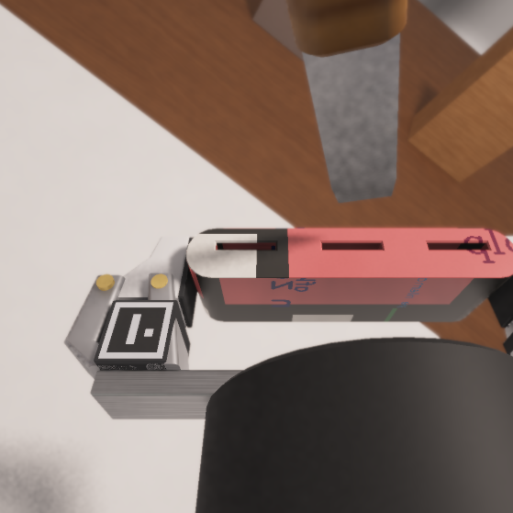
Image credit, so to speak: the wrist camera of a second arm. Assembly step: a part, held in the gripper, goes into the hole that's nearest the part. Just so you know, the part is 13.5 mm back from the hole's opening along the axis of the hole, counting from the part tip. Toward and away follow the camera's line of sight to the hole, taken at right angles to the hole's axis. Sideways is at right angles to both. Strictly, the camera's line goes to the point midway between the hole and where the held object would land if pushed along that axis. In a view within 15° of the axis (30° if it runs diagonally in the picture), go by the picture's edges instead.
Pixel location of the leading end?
(364, 198)

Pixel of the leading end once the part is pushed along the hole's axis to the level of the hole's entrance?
(355, 226)

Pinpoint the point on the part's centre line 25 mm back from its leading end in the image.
(358, 137)

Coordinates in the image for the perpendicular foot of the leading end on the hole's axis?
(361, 219)

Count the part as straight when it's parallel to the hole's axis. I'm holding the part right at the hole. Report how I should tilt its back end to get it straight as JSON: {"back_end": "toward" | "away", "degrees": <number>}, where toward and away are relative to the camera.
{"back_end": "away", "degrees": 9}

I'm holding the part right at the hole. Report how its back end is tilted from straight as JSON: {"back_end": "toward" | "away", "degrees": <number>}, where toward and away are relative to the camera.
{"back_end": "toward", "degrees": 9}

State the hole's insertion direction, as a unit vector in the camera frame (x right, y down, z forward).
[0.00, 0.59, 0.81]

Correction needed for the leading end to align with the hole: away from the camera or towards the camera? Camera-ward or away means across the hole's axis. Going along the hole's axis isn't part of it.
towards

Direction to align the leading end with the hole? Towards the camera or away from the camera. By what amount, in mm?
7 mm towards

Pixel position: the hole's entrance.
(352, 245)

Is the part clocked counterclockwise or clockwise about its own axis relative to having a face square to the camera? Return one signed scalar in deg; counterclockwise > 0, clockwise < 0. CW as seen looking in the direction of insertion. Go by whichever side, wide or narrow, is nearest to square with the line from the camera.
+3

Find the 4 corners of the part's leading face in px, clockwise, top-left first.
(338, 201), (391, 194), (391, 196), (338, 203)

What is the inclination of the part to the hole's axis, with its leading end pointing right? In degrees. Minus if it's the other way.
+12

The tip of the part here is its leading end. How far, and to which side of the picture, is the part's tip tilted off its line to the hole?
12° to the right

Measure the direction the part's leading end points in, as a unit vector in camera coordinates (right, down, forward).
[0.25, 0.52, 0.82]
